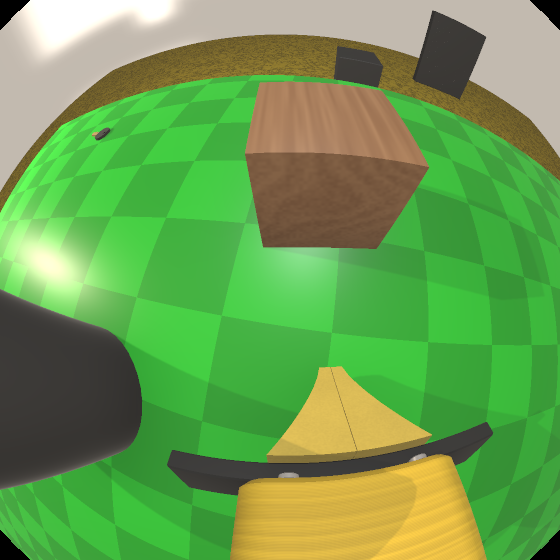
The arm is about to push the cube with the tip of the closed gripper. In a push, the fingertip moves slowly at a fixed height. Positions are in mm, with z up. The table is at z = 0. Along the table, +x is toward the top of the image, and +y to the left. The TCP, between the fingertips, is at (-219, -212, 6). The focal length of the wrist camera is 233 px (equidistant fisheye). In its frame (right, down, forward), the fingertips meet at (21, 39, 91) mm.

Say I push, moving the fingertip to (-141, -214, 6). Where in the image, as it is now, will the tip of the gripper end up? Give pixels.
(322, 213)

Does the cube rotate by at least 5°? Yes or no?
No

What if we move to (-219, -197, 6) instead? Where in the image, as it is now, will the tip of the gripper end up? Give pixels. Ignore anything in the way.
(293, 374)

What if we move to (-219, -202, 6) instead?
(305, 373)
